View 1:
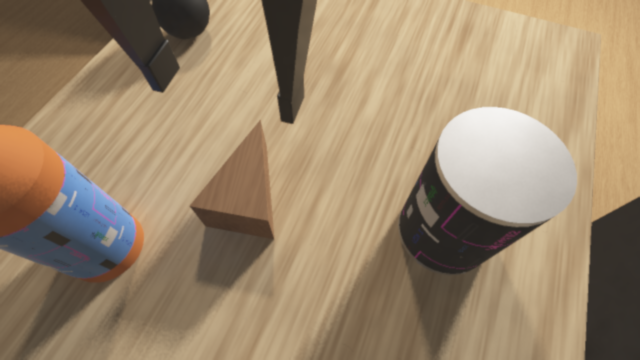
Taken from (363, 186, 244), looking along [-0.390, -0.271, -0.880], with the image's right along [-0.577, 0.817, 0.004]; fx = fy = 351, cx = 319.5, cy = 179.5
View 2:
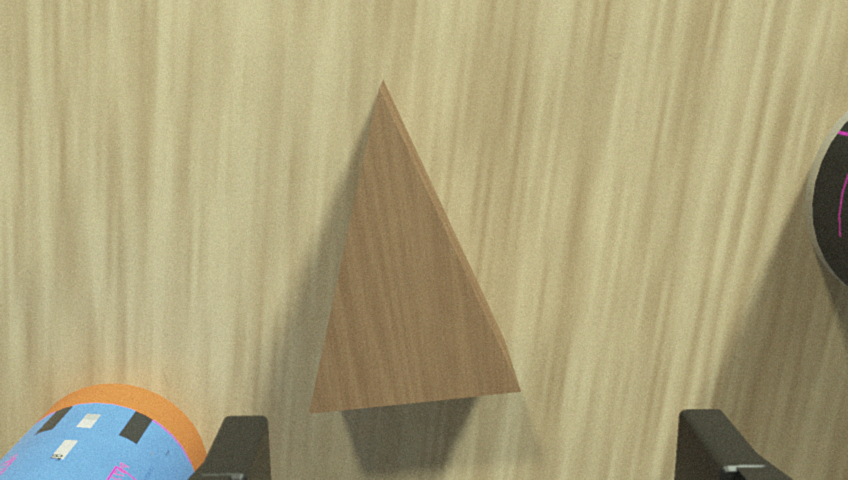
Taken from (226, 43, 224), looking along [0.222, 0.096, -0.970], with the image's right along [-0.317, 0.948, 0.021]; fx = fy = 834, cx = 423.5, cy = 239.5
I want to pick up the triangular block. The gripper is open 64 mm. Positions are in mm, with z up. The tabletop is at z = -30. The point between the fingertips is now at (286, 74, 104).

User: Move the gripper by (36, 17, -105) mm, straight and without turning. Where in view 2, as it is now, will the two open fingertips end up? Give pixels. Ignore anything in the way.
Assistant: (350, 410) and (568, 407)

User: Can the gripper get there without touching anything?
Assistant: No.

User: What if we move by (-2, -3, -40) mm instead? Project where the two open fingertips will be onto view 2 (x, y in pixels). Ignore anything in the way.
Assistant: (290, 357) and (602, 353)

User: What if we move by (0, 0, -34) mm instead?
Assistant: (298, 383) and (620, 378)

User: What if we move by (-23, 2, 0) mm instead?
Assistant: (324, 346) and (742, 341)

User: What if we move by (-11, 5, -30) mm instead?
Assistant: (337, 349) and (671, 344)

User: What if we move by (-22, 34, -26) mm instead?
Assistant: (504, 346) and (844, 342)

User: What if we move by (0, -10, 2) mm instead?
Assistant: (206, 458) and (617, 451)
